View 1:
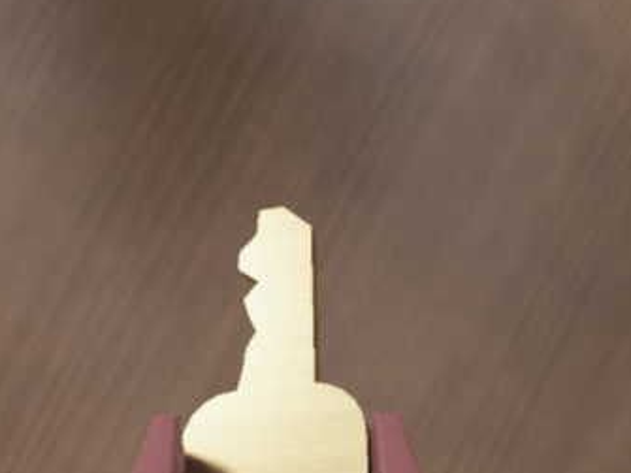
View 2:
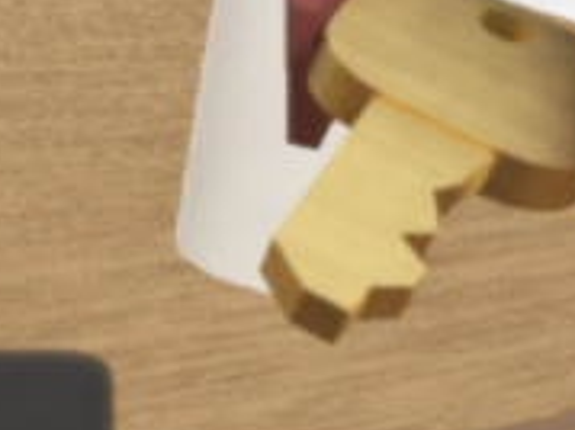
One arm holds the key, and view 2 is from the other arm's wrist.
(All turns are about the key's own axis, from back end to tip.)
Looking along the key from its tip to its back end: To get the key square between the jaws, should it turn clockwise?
no
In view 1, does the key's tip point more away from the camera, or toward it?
away
